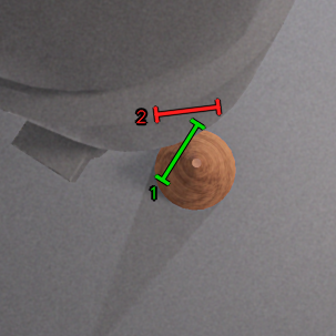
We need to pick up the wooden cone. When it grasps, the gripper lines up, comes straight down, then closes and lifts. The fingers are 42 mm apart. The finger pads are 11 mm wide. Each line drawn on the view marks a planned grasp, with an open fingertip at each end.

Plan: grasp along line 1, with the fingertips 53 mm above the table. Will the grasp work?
No.
